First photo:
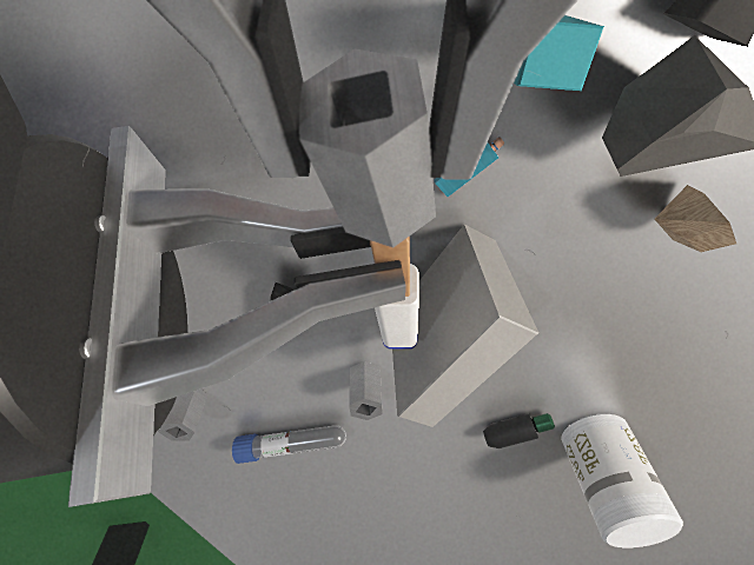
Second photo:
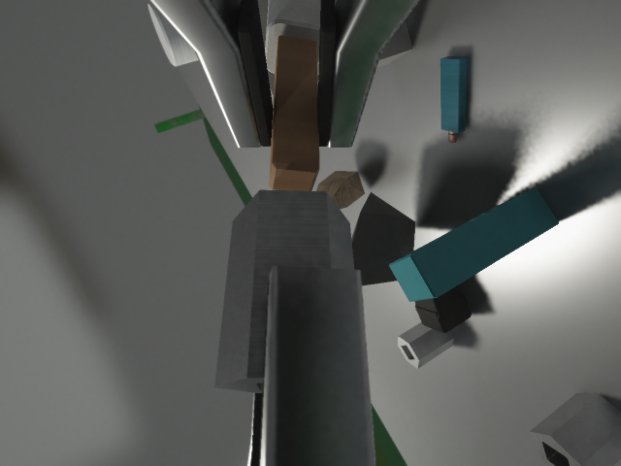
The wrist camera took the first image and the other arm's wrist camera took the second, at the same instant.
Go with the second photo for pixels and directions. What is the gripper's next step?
Tilt the grasped piece's rear end 6° further from the camera, pivoting on its leading end. Roll it 7° clockwise, as seen from its rear end. Then push it straight on.
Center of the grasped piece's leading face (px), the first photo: (387,203)
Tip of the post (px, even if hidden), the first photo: (389,223)
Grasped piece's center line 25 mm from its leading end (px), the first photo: (365,120)
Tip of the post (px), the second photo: (293,181)
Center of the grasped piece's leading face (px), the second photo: (292,220)
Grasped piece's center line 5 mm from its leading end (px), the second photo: (291,243)
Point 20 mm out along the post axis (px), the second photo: (291,274)
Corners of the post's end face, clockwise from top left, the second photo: (275,168), (316,172), (308,193), (272,189)
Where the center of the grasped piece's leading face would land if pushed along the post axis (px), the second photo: (292,181)
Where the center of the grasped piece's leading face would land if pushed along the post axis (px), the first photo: (389,224)
